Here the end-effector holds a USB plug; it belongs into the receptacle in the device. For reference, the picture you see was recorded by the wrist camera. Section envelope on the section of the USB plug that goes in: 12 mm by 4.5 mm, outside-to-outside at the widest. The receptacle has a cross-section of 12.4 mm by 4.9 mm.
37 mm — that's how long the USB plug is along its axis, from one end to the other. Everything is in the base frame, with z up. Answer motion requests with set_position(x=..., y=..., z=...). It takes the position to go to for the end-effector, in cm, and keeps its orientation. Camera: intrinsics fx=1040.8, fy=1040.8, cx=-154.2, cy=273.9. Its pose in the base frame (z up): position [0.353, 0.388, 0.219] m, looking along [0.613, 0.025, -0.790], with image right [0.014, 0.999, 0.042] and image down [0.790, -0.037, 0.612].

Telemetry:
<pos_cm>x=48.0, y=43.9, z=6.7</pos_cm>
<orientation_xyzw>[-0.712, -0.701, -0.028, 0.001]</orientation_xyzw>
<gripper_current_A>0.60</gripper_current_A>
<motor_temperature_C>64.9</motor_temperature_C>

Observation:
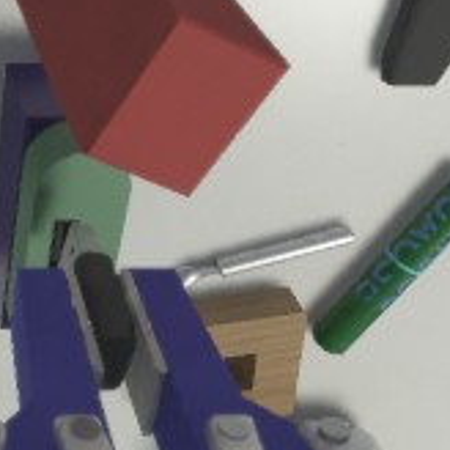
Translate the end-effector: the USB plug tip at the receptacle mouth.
set_position(x=48.6, y=43.9, z=5.8)
